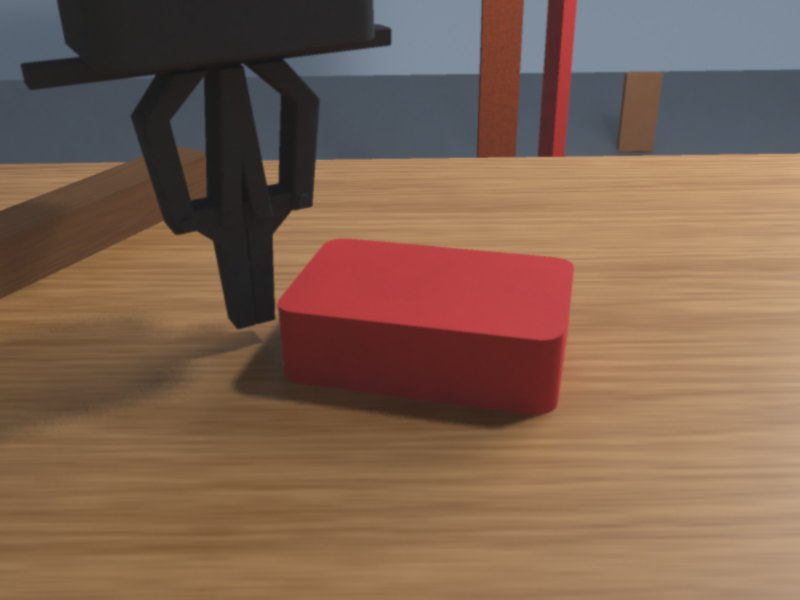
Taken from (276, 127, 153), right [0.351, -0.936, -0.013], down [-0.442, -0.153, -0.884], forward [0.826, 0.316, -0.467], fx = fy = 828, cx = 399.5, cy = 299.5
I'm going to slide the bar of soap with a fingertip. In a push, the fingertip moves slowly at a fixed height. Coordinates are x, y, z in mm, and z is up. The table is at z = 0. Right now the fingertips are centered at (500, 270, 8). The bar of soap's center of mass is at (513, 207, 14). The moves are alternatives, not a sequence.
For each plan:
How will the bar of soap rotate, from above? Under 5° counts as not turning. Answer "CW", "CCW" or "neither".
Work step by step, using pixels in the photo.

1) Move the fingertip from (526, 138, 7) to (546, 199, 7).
Center of mass: (431, 317)
Path: (637, 351) to (478, 297)
Looking along the push, its line passes 34 mm right of the center of mass.
Pushing on the right turns it counterclockwise.
Answer: CCW

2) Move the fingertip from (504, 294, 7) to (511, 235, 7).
Center of mass: (431, 317)
Path: (200, 307) to (352, 324)
Looking along the push, its line passes 1 mm left of the center of mass.
That leaves almost no lever to turn it.
Answer: neither

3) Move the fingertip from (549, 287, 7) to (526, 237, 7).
Center of mass: (431, 317)
Path: (274, 259) to (365, 302)
The line of the push goes through the center of mass.
That leaves almost no lever to turn it.
Answer: neither

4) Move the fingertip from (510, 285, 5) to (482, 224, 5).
Center of mass: (431, 317)
Path: (230, 307) to (348, 375)
Looking along the push, its line passes 36 mm right of the center of mass.
Pushing on the right turns it counterclockwise.
Answer: CCW

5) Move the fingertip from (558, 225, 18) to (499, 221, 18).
Center of mass: (431, 317)
Path: (423, 249) to (376, 320)
Looking along the push, its line passes 15 mm right of the center of mass.
Pushing on the right turns it counterclockwise.
Answer: CCW
